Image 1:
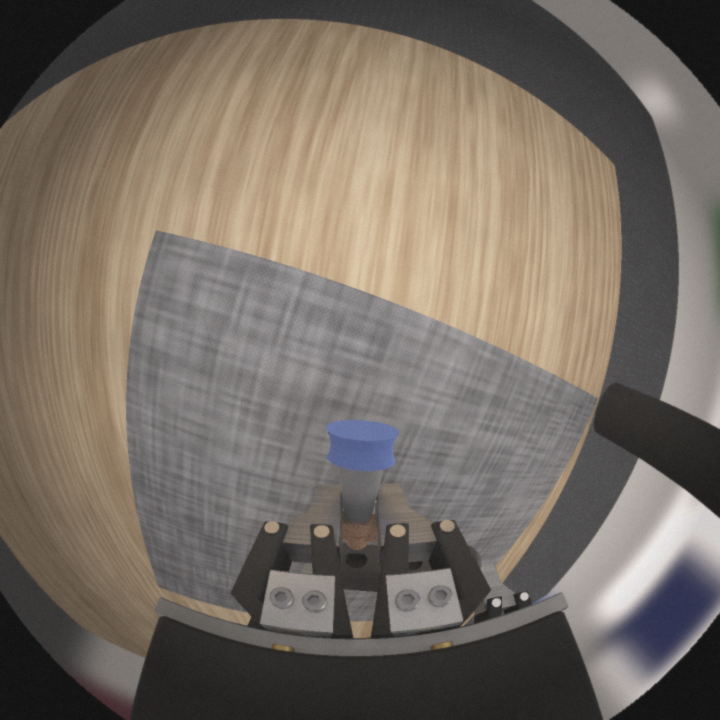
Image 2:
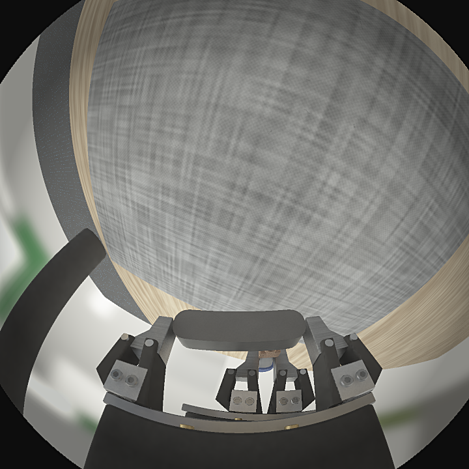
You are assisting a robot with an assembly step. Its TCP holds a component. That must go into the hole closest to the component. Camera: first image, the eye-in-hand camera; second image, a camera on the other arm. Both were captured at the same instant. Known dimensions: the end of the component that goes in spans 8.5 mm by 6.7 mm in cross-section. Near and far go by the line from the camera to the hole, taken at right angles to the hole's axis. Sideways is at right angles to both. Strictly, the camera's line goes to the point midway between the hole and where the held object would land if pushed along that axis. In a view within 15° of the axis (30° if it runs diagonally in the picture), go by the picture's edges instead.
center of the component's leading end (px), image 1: [356, 542]
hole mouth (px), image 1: [356, 558]
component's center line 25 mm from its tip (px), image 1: [358, 504]
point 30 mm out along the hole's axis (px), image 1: [357, 520]
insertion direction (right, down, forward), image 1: [-0.05, 0.95, 0.29]
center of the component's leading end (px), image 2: [271, 346]
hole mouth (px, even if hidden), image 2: [274, 338]
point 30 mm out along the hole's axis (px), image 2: [268, 353]
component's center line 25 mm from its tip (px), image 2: [266, 357]
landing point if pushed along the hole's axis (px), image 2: [274, 338]
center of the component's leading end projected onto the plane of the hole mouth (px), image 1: [355, 558]

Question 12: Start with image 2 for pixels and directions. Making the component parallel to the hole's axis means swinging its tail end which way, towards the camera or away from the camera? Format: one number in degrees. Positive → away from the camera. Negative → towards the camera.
0.0

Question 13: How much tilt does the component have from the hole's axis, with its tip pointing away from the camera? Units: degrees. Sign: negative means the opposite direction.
0.0

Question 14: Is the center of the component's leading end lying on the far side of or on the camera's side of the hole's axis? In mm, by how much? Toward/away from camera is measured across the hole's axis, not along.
0.0 mm

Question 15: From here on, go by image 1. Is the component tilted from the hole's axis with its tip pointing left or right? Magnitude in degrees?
0.0°
